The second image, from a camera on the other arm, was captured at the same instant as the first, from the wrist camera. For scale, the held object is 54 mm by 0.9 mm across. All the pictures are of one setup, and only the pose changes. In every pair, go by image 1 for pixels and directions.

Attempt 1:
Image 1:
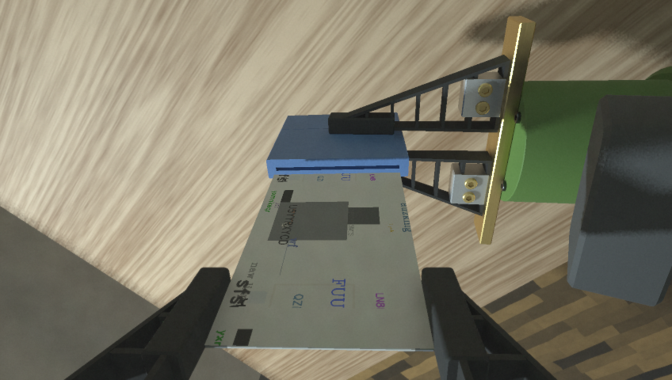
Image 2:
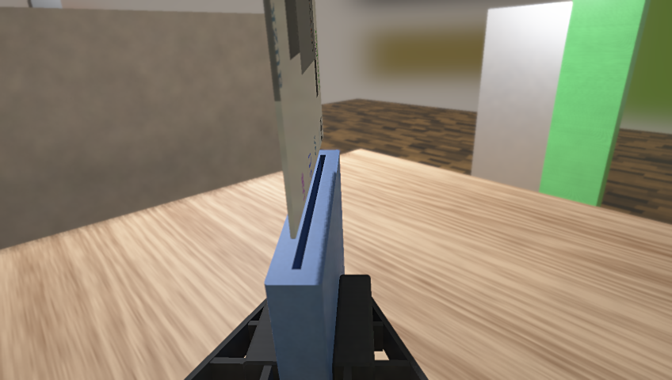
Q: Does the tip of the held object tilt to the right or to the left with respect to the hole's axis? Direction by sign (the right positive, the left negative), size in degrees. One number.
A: 0
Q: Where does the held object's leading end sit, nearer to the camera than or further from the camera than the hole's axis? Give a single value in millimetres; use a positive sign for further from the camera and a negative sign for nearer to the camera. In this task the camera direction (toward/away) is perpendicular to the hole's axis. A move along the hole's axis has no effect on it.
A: 0.0
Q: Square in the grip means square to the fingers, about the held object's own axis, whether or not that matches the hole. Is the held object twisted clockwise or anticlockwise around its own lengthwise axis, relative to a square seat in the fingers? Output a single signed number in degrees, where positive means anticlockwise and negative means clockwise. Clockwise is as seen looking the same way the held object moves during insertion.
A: 0

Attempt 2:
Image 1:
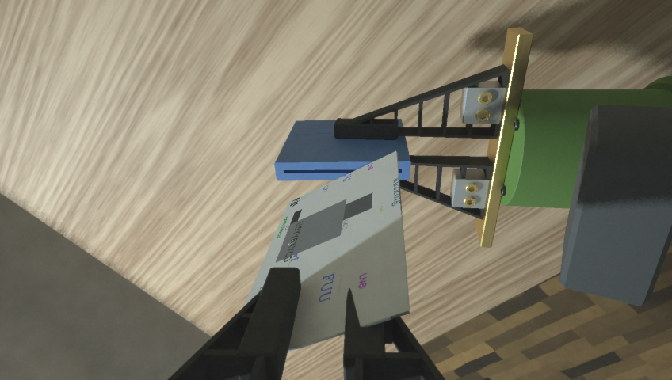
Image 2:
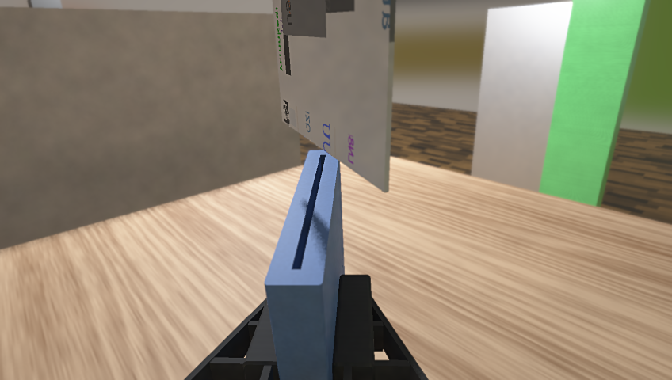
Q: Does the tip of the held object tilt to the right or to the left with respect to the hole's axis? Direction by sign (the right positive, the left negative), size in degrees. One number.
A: 2
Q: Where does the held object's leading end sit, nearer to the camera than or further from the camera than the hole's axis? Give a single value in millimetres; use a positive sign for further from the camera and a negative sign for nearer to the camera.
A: -2.6
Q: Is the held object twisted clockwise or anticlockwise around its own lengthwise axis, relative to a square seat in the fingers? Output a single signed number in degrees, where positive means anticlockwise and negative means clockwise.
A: 28
